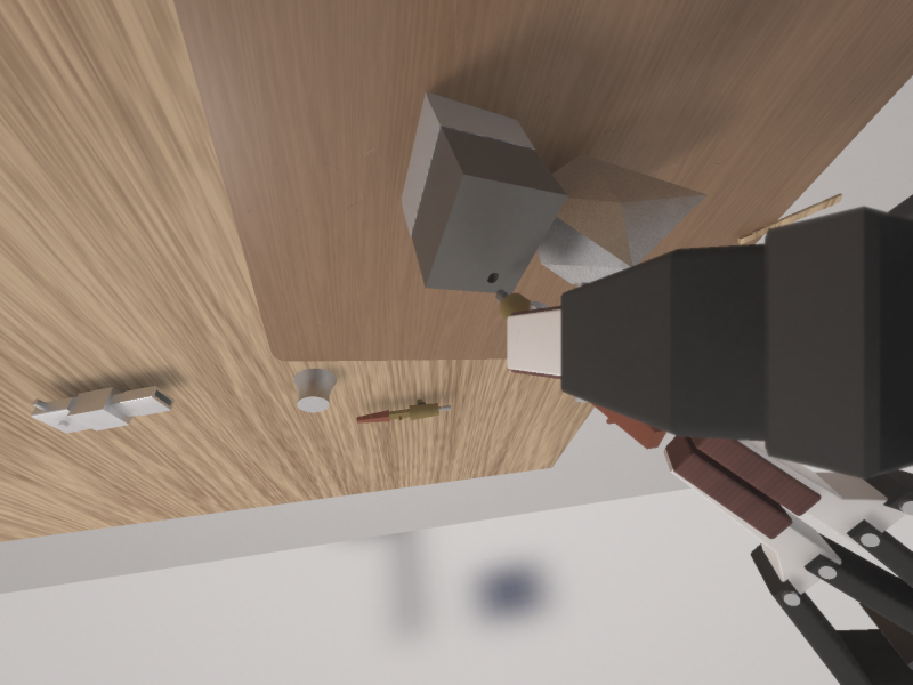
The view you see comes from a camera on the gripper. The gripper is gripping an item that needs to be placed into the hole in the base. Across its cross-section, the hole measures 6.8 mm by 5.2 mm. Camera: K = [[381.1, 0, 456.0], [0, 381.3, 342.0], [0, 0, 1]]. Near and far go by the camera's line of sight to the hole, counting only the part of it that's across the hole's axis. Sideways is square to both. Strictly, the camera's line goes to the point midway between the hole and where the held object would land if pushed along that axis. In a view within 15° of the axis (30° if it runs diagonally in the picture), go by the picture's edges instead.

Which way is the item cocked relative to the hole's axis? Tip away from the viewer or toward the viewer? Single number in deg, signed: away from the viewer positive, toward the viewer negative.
16
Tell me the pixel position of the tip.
[499, 294]
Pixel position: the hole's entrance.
[493, 278]
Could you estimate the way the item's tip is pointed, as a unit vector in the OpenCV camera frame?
[-0.33, -0.49, 0.80]
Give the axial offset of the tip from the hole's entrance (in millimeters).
11.3 mm
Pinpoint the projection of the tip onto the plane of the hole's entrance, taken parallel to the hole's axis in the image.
[492, 278]
